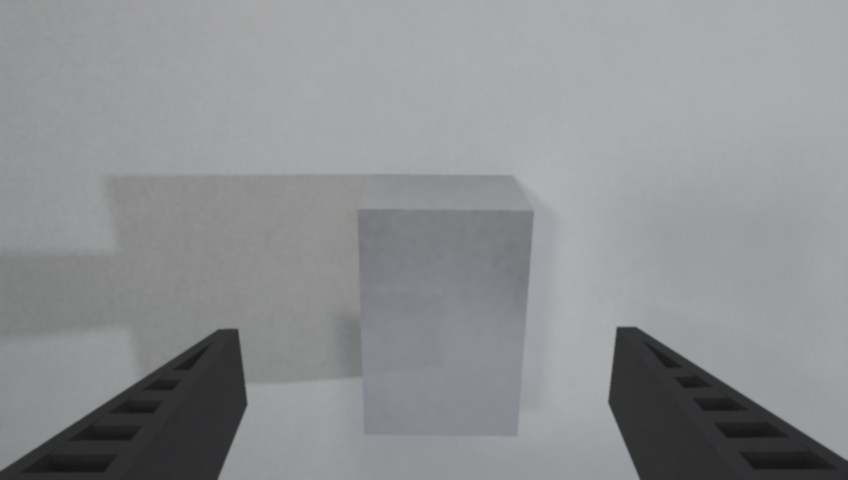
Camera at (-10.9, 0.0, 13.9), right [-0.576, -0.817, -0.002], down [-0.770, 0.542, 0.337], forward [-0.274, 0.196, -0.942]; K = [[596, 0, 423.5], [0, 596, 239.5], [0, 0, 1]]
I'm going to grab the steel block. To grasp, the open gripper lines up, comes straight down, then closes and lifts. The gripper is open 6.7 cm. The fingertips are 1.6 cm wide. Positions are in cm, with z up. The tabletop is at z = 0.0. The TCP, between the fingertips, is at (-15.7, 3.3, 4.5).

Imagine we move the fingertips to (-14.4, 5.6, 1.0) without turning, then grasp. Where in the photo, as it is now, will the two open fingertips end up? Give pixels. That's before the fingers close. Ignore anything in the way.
(176, 295) and (457, 294)

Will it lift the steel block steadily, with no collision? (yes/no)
no

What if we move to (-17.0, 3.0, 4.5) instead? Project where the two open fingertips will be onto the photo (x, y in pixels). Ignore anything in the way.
(301, 408) and (660, 406)

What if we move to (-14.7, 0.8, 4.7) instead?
(315, 255) and (719, 252)

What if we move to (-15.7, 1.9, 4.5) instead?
(306, 325) and (685, 323)

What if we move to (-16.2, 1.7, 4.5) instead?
(332, 341) and (708, 339)

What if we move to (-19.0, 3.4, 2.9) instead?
(360, 437) and (662, 435)

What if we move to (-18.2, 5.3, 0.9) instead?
(289, 399) and (550, 398)

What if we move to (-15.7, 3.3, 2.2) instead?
(273, 311) and (581, 309)
